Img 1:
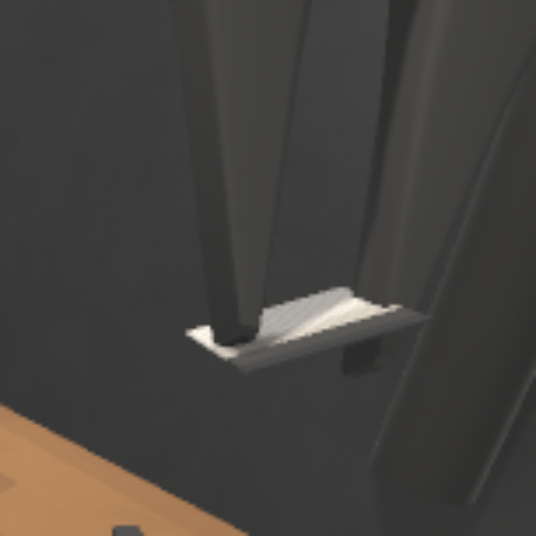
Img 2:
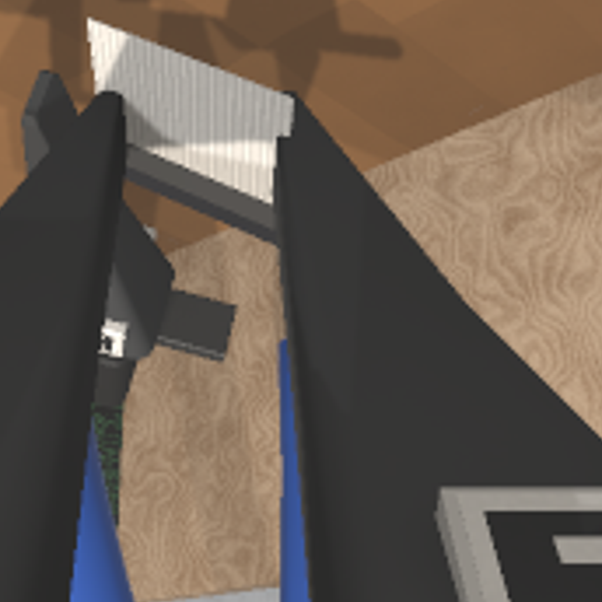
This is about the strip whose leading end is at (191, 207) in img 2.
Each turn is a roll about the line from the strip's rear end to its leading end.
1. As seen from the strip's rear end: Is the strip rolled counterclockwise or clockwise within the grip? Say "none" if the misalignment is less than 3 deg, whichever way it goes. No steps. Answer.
Clockwise
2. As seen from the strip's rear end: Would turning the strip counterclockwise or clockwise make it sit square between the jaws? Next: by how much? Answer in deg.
28 deg counterclockwise
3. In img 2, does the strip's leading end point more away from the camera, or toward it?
Away
